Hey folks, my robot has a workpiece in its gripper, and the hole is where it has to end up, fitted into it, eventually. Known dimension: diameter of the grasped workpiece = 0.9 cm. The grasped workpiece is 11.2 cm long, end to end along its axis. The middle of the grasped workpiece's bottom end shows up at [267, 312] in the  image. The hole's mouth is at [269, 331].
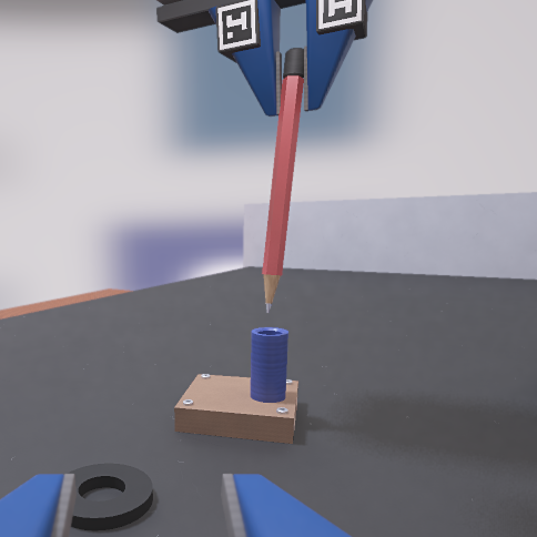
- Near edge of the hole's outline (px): [269, 334]
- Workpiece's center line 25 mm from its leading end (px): [273, 258]
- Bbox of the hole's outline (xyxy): [257, 328, 282, 334]
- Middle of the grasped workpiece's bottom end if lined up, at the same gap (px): [270, 310]
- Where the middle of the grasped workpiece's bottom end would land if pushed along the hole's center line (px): [267, 334]
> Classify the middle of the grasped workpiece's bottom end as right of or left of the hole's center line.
Left
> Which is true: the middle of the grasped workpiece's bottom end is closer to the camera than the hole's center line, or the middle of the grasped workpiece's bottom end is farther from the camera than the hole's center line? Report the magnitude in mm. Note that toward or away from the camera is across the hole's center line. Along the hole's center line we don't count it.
Unclear from this view: probably between 11 mm closer and 1 mm closer. A closer look or another angle would help.
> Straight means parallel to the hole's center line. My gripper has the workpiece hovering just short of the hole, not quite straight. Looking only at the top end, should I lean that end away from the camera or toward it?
Toward the camera.
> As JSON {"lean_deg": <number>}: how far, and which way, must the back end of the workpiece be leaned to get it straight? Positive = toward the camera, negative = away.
{"lean_deg": 6}
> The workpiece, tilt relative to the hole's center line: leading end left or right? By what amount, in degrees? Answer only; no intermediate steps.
4° left
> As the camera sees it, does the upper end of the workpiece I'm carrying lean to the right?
Yes
